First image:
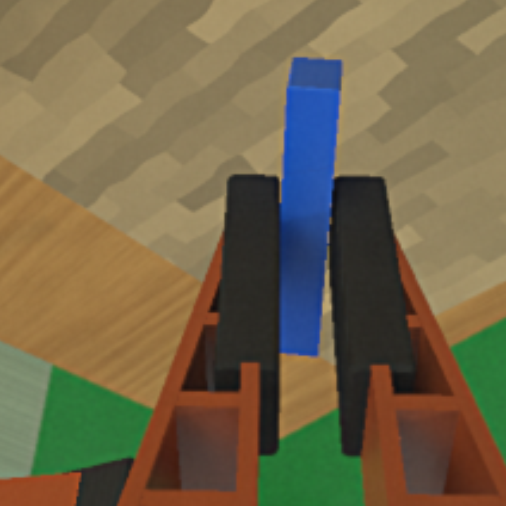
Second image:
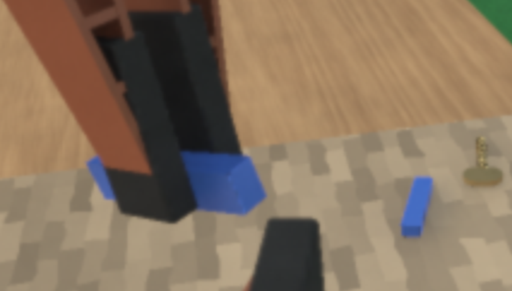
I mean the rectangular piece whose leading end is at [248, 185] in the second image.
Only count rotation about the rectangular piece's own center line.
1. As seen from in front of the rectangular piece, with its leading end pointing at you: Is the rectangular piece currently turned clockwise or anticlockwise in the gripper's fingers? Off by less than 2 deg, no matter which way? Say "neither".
anticlockwise

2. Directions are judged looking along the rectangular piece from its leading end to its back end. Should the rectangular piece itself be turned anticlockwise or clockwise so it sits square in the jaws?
clockwise

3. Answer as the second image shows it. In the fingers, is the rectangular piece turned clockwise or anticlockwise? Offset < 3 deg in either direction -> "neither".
anticlockwise
